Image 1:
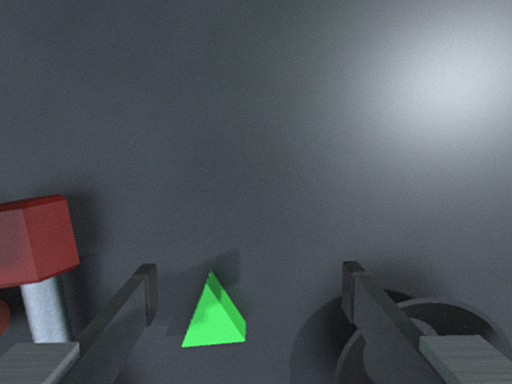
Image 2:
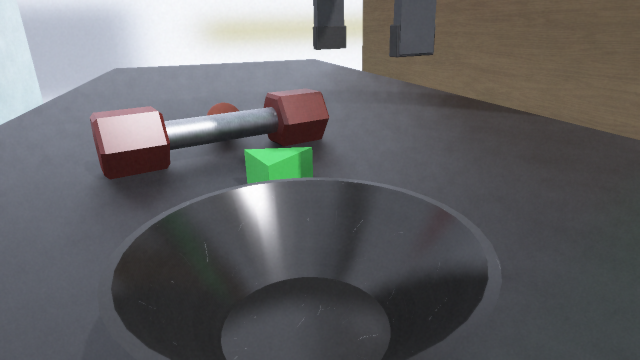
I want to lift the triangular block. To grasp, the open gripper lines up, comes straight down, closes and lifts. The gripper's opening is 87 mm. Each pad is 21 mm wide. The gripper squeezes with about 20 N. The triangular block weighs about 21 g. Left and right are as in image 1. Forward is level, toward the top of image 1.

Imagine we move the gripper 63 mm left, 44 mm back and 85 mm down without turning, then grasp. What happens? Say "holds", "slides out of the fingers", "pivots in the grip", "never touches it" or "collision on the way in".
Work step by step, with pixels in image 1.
Open fingertips: (102, 299) and (223, 298)
Their height above the table: 5 mm
Way in: a finger hits the triangular block at (221, 305).
Answer: collision on the way in

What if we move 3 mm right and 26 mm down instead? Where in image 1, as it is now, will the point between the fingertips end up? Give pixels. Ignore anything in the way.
(255, 267)

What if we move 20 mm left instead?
(208, 286)

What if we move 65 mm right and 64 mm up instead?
(468, 369)

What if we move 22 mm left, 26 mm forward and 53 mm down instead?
(213, 210)

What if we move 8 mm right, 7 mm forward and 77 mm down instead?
(262, 231)

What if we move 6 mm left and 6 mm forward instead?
(237, 273)

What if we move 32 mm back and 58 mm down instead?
(250, 297)

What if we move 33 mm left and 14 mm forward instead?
(179, 257)
